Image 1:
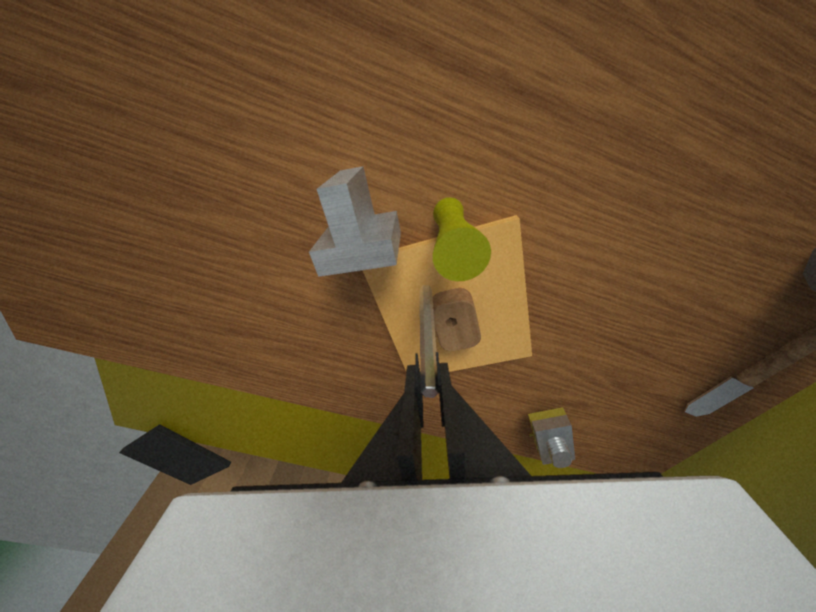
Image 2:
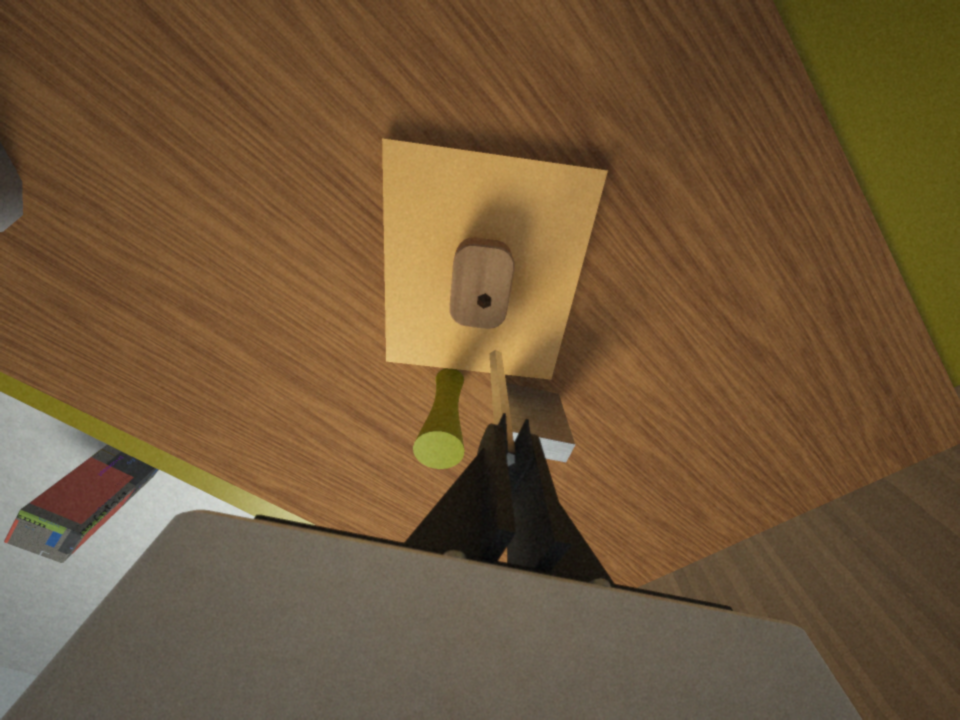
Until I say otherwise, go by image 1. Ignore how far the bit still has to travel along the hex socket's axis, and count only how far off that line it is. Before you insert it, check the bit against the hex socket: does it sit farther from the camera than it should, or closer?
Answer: Closer

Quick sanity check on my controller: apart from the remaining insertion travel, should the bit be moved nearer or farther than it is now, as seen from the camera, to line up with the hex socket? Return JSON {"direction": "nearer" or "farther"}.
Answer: {"direction": "farther"}

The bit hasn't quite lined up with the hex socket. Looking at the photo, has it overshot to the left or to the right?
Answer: It has overshot to the left.

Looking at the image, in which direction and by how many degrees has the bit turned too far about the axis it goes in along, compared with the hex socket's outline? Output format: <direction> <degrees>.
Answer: counterclockwise 12

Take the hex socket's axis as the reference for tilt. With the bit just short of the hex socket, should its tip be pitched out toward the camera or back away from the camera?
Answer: Back away from the camera

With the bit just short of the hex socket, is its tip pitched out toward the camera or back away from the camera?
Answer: Out toward the camera

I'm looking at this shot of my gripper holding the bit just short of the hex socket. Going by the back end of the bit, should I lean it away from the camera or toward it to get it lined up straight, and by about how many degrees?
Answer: Toward the camera, 2°
